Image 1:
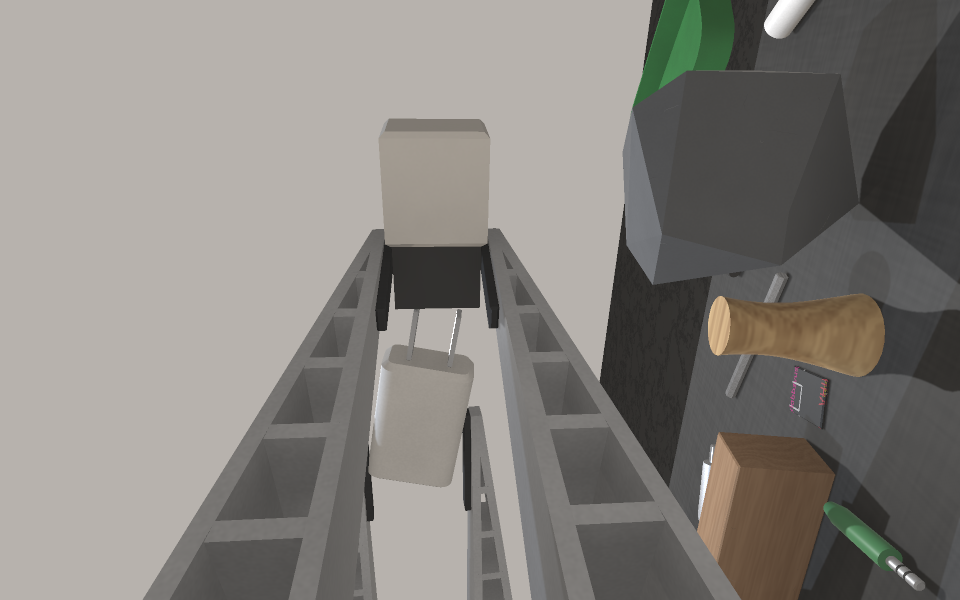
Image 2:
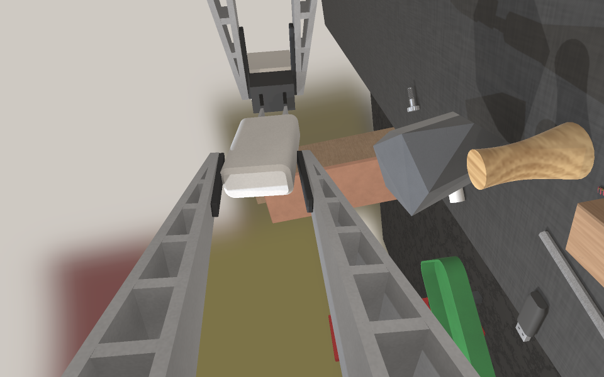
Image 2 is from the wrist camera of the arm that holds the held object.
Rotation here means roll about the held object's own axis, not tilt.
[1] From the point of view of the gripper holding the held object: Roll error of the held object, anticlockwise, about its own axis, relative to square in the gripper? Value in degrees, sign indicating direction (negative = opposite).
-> 10

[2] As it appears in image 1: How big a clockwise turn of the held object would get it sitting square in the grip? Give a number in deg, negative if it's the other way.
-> -10

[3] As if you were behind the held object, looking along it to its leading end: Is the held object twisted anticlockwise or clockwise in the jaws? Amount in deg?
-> 10° anticlockwise

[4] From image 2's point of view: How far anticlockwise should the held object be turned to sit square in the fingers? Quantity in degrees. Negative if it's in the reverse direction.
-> -10

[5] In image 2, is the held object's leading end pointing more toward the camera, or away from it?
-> away
